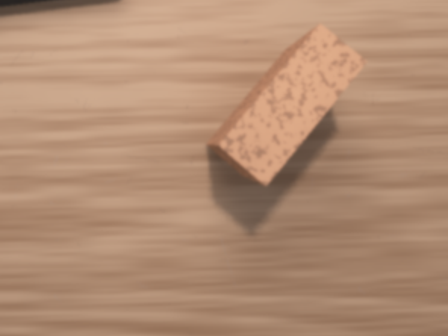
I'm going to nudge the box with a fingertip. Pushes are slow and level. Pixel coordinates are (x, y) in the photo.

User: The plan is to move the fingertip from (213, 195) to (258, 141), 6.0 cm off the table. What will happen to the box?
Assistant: It slides along with almost no turn.
